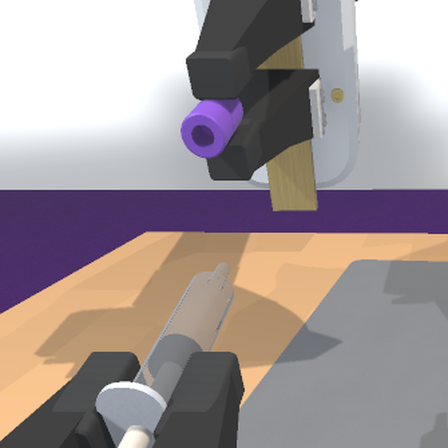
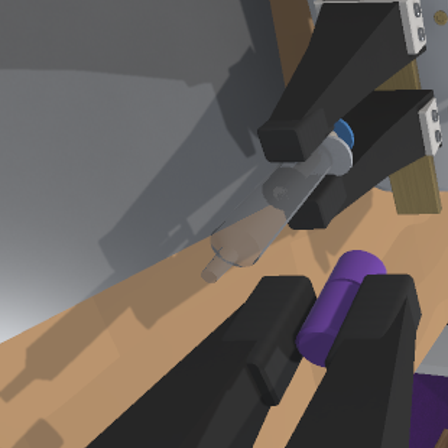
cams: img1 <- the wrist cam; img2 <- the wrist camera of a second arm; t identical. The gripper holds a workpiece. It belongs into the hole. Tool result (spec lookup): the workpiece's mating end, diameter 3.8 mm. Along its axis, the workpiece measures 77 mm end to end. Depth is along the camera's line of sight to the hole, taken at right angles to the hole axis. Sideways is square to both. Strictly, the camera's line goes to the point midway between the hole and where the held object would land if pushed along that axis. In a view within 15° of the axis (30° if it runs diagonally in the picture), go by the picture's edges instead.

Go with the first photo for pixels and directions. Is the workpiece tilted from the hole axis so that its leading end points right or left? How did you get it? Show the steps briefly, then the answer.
Leading end at [224, 267]
50 mm back along its center line: [161, 390]
If it were straight, that would be at [172, 390]
The difference has a component of 9.5 px left
At about 5.66 px/mm, that's 9.5 / 5.66 = 1.7 mm
Its rear end leans asin(1.7 / 50) = 2° that way, so its leading end points right
Answer: Right
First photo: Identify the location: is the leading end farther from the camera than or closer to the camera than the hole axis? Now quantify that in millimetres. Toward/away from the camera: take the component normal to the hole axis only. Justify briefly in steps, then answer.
The first photo: leading end at [224, 267], hole at [202, 136]
The second photo: leading end at [208, 277], hole at [362, 269]
Let g be the gap along the axis, d the offset away from the first photo's camera, and s the offset to the right in the first photo
s ≈ 17.4 mm
In the first photo it looks 21.5 mm out along the axis: 0.36 g + 0.92 d - 0.15 s = 21.5
In the second photo it looks -14.1 mm out along the axis: 0.63 g - 0.72 d + 0.27 s = -14.1
Solving: g = 0.1 mm, d = 26.2 mm
Answer: Farther, 26.2 mm
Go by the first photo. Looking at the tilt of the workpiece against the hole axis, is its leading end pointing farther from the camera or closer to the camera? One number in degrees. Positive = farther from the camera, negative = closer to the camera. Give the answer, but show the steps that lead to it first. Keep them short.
If it were straight, the workpiece would be seen about 30° from end-on
It's seen about 31° from end-on
Its rear end leans 31 - 30 = 1° farther from the camera, so its leading end points closer to the camera
Answer: -1
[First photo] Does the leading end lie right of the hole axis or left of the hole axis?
Right
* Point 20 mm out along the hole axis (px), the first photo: [180, 166]
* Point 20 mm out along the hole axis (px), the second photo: [387, 217]
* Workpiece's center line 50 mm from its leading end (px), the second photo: [299, 173]
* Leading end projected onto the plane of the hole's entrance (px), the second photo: [208, 277]
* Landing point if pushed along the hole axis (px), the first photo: [224, 267]
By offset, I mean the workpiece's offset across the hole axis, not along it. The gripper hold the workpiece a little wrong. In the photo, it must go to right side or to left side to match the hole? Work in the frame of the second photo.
Right side
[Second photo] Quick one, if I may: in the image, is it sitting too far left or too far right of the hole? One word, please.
left
